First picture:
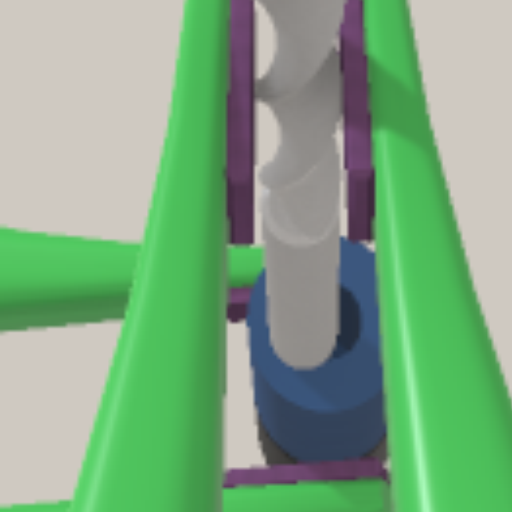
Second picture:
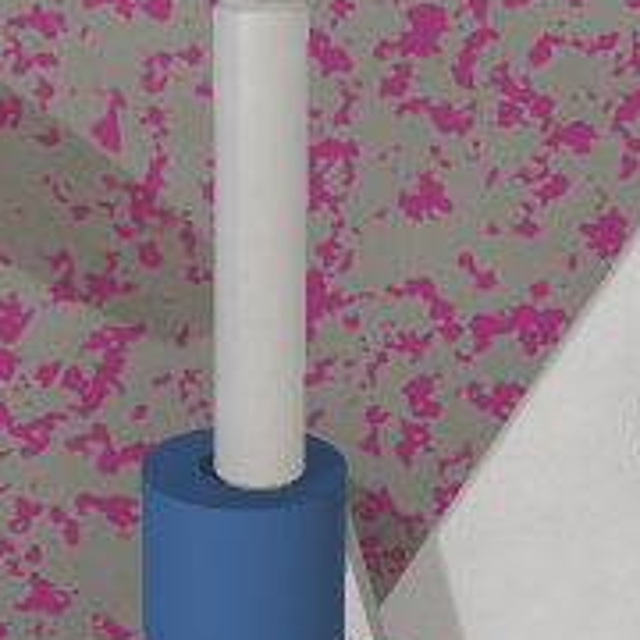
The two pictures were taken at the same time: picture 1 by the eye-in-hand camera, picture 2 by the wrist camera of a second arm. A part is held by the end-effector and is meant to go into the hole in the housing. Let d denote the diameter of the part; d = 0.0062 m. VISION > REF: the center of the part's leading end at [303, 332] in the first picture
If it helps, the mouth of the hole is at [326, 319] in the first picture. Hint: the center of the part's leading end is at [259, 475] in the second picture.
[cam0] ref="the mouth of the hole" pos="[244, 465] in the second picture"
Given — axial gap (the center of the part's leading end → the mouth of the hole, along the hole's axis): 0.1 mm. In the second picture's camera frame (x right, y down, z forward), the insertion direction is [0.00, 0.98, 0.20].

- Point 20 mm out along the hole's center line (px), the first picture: [327, 246]
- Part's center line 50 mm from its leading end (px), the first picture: [298, 116]
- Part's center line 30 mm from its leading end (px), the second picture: [261, 53]
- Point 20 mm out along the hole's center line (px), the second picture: [244, 194]
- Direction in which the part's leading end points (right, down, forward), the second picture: [0.00, 0.98, 0.20]
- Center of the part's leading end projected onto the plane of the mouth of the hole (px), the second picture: [259, 477]
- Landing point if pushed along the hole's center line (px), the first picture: [303, 333]

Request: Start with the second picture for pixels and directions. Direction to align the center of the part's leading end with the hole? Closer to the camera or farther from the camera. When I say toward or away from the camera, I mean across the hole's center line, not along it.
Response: Farther

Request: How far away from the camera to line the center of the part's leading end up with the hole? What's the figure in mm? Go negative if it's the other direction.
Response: 2.2

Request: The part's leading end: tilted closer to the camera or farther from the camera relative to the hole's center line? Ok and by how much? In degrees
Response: 0°

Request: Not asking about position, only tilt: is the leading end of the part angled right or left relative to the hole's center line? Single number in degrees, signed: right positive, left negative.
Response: 0

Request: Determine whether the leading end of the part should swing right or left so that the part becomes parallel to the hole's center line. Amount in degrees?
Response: 0°
